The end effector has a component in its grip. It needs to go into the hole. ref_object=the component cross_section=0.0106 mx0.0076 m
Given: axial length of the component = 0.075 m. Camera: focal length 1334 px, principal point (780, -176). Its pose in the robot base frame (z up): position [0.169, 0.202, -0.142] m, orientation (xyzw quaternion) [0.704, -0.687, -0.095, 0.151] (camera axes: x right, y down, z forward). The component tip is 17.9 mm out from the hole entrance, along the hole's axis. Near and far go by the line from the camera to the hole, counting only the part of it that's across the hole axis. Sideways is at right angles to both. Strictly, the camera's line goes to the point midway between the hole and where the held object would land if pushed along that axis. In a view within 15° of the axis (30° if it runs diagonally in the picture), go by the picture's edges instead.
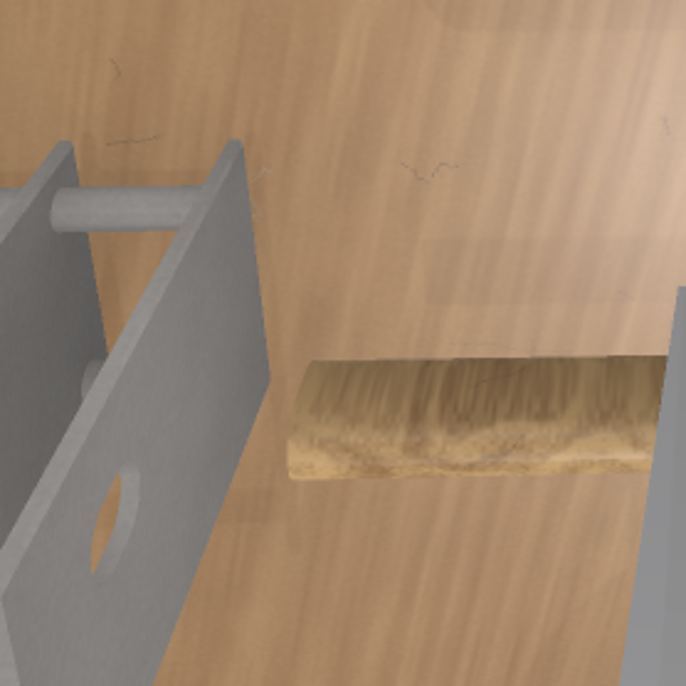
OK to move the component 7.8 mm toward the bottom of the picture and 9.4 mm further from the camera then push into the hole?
Yes. It's already straight, so go ahead.
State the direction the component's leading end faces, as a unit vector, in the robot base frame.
[0.01, 1.00, 0.00]
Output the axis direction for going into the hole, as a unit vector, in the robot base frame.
[0.00, 1.00, 0.00]
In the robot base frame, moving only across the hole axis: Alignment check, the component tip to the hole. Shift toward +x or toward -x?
-x
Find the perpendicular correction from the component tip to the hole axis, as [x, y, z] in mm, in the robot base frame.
[-12.2, 0.0, -1.0]
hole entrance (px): (116, 521)
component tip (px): (303, 419)
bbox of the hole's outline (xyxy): [91, 460, 139, 584]
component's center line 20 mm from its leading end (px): (533, 414)
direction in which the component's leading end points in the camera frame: [-1.00, -0.02, -0.09]
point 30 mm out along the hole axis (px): (451, 510)
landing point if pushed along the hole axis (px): (93, 424)
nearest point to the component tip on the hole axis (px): (317, 514)
